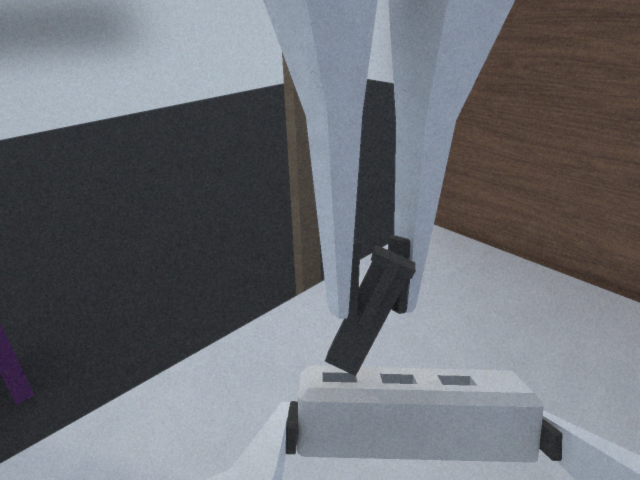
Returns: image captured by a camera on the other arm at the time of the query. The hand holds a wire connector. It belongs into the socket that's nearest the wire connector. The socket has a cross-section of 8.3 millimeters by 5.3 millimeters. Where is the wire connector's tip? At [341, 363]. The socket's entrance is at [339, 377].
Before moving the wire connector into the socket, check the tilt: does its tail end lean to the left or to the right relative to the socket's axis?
right

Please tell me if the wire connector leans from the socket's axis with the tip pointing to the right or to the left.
left

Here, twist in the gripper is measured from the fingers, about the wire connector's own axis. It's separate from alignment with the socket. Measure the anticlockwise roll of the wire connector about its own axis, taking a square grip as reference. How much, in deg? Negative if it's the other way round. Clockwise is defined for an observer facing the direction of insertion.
-32.4

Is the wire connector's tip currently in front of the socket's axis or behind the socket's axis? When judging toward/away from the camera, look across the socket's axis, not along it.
in front

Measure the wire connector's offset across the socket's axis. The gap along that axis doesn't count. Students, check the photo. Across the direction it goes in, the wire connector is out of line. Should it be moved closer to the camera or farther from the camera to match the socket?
Farther

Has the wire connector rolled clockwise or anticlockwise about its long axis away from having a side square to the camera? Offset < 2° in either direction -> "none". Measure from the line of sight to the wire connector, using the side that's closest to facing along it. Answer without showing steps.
anticlockwise

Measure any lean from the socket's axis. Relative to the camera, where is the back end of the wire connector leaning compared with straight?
Toward the camera

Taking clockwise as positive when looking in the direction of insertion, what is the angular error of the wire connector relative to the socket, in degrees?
9.1°

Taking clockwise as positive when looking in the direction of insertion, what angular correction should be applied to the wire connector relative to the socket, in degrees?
-9.1°
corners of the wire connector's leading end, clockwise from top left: [327, 351], [357, 365], [355, 377], [324, 362]
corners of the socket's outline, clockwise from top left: [322, 372], [355, 373], [357, 382], [322, 381]
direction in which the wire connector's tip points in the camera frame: [-0.38, 0.86, 0.34]
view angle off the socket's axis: 65.2°
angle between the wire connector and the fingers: 24.2°
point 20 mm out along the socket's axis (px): [342, 297]
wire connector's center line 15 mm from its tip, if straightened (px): [343, 302]
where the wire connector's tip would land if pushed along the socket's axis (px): [340, 381]
